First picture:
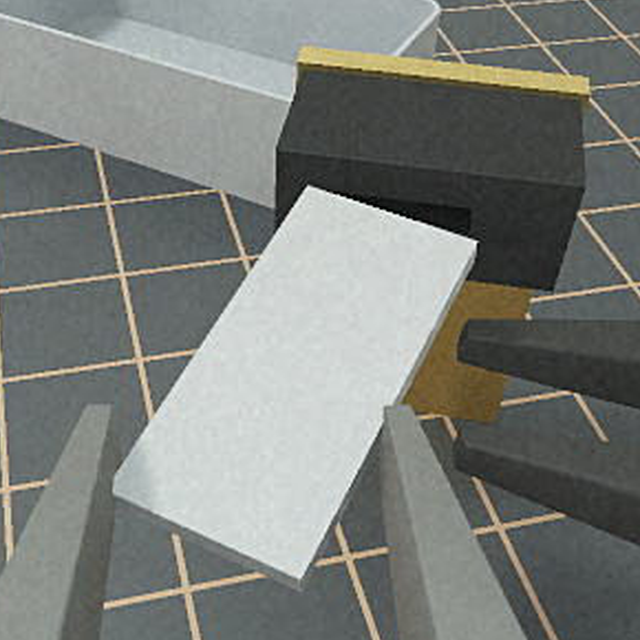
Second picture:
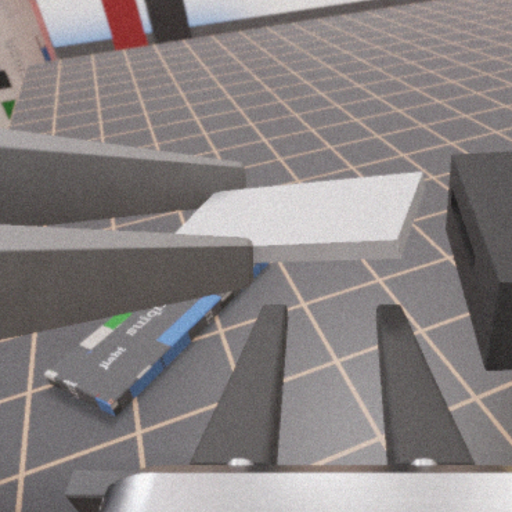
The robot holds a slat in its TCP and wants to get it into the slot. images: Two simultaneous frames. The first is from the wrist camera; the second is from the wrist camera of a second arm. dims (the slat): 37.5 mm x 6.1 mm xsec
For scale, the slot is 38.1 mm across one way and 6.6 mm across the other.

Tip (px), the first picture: (390, 222)
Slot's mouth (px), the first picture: (385, 210)
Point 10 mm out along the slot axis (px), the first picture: (380, 237)
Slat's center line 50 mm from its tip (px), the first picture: (280, 409)
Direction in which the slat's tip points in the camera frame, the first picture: [0.45, -0.78, 0.43]
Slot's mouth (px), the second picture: (461, 228)
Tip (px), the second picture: (412, 211)
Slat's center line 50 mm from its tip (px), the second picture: (263, 221)
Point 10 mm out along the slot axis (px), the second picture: (427, 229)
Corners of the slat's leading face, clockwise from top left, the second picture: (422, 171), (425, 188), (401, 258), (396, 239)
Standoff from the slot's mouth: 15 mm
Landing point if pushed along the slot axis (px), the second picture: (465, 209)
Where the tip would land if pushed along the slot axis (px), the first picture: (397, 182)

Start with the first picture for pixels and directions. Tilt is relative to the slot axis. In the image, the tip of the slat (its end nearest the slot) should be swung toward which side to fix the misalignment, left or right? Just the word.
left

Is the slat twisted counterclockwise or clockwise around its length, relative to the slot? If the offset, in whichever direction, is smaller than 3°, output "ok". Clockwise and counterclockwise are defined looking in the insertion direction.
ok

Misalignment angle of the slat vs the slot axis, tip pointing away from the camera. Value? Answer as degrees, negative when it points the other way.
-13

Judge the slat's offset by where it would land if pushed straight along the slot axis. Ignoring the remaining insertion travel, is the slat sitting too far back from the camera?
No.

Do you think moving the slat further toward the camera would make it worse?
Yes

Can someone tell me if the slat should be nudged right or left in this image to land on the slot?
It should be nudged left.

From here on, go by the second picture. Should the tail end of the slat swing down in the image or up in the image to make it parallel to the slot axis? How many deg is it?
Up, 1°
